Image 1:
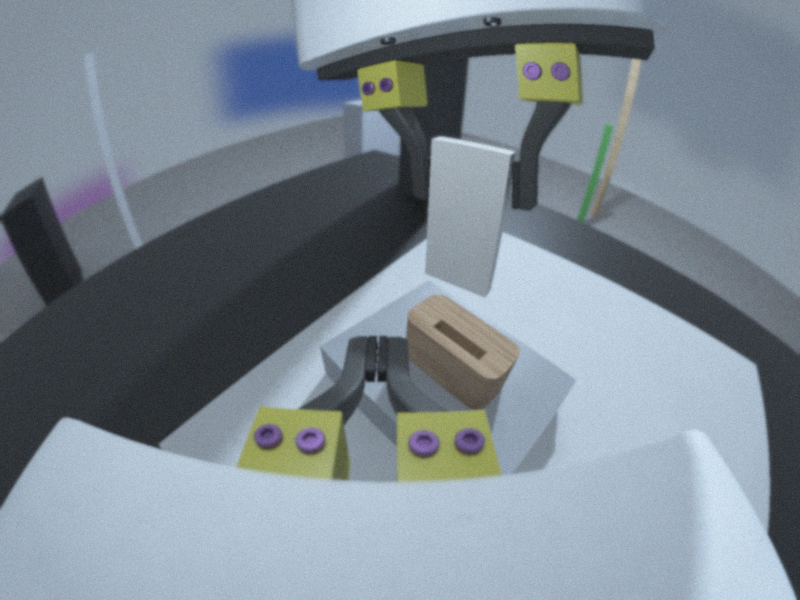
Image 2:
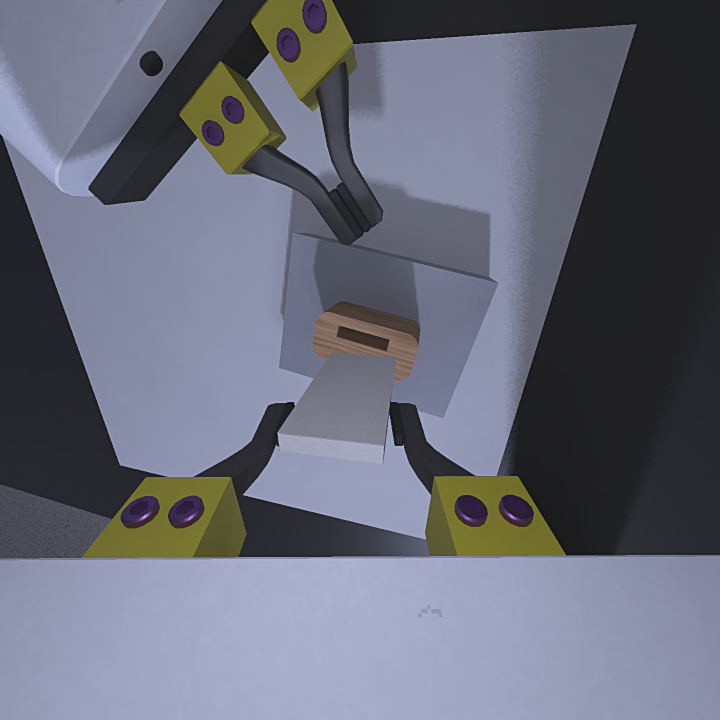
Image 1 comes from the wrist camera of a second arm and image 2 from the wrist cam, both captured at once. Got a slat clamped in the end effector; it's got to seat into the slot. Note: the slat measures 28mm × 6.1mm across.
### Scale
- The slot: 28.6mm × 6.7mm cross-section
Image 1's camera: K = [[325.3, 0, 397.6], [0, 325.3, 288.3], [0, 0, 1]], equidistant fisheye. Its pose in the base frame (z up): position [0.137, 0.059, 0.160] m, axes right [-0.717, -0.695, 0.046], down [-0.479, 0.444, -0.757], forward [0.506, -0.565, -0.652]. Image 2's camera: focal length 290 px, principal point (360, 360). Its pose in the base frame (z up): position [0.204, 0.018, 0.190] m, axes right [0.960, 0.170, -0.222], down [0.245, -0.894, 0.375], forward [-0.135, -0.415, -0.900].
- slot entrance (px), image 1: (459, 339)
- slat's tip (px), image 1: (457, 282)
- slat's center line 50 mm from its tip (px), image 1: (471, 164)
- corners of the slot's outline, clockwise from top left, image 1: (432, 326), (441, 319), (487, 352), (479, 360)
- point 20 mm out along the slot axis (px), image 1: (467, 308)
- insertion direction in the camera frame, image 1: [-0.05, 0.76, 0.65]
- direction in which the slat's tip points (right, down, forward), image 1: [0.00, 0.79, 0.62]
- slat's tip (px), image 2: (363, 361)
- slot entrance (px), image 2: (362, 338)
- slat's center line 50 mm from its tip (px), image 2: (335, 431)
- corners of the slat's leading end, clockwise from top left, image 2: (331, 352), (395, 357), (394, 370), (331, 364)
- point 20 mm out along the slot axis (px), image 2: (353, 351)
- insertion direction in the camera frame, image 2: [0.22, -0.38, 0.90]
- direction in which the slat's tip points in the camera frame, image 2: [0.16, -0.39, 0.90]
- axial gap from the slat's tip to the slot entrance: 3.16 cm
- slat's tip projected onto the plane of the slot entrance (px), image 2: (375, 338)
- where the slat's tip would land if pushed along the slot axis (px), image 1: (446, 332)

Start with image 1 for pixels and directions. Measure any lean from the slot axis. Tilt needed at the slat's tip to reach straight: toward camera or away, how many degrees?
Away, 2°

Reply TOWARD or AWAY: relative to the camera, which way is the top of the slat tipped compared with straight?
AWAY

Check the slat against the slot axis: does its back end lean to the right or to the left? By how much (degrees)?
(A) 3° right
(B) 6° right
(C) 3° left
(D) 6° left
C

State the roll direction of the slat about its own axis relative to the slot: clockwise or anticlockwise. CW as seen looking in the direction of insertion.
anticlockwise

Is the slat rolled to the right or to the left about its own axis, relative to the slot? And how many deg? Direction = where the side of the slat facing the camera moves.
right, 11°
